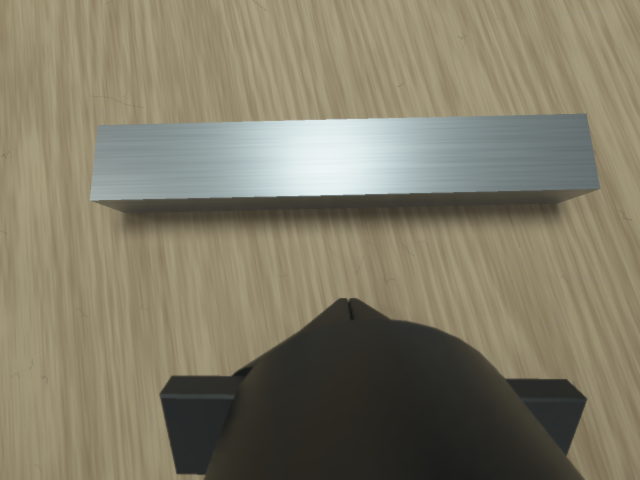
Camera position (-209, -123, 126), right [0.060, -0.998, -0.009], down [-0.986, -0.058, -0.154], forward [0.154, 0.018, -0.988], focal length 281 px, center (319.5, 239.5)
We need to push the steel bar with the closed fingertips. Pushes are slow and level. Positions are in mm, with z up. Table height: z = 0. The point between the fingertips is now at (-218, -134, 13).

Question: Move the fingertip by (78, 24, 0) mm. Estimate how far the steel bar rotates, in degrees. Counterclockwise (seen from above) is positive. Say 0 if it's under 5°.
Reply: -21

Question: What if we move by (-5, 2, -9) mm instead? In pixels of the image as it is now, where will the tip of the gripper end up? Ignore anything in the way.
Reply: (340, 316)
